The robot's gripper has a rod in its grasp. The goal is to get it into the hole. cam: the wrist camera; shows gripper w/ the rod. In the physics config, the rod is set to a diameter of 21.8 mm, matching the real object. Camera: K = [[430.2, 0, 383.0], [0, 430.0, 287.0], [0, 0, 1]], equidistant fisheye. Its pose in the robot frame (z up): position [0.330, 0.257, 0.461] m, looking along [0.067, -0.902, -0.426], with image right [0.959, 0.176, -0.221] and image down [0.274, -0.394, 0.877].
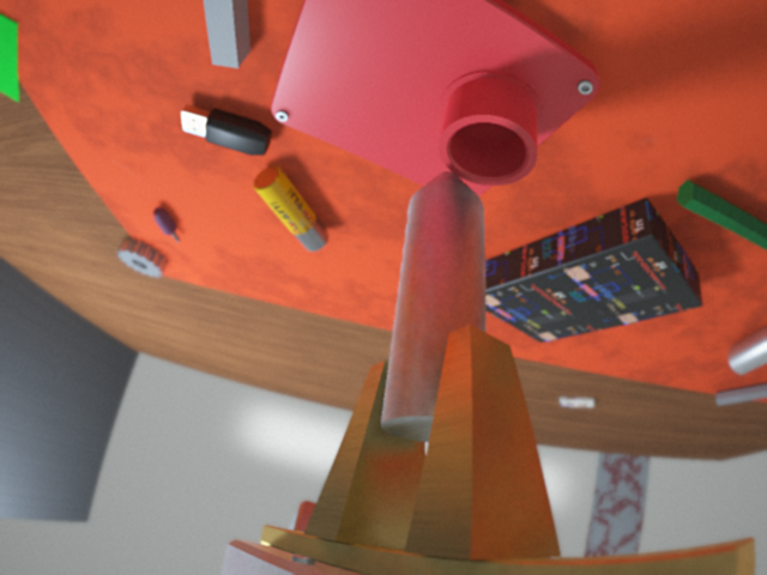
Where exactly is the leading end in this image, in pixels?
[447, 179]
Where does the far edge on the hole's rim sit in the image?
[482, 178]
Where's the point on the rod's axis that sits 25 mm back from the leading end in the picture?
[444, 241]
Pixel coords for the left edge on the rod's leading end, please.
[436, 178]
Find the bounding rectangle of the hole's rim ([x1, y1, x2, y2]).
[449, 123, 526, 179]
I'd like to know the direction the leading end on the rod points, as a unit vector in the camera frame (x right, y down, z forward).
[0.12, -0.83, 0.54]
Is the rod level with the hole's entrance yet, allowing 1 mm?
Yes
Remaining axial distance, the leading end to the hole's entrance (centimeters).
0.07 cm
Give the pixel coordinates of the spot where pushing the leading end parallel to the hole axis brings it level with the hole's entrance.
[447, 178]
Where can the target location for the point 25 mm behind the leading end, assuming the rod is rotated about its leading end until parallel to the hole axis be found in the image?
[434, 246]
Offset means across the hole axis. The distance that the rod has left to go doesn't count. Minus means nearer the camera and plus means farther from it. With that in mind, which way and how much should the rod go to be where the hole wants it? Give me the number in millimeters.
-13.6 mm
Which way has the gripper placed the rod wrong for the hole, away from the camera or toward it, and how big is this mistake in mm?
Away from the camera, 13.6 mm.
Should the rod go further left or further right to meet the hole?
right
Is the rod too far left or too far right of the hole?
left
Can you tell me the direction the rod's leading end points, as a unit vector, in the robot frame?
[-0.07, -0.14, -0.99]
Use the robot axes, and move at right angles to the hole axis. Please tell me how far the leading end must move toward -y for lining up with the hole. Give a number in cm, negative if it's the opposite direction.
-1.57
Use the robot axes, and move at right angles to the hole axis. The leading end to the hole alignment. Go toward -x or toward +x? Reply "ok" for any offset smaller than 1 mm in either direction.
+x
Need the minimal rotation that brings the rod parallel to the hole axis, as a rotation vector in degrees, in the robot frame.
[8, -4, 0]
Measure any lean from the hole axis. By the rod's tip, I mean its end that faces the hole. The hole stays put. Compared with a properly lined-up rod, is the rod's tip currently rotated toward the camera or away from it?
The tip is rotated 7° away from the camera.
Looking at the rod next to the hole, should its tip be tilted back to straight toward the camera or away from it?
Its tip should be tilted back toward the camera.
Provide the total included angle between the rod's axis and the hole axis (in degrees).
9
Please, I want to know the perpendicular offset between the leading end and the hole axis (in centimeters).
1.73
